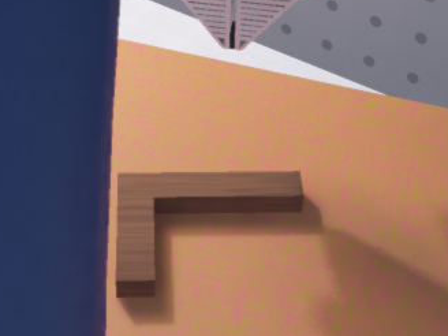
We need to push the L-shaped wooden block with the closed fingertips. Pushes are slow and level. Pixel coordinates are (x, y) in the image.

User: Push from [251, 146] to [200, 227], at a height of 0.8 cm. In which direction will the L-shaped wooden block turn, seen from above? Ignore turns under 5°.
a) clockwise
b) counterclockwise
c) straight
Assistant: a
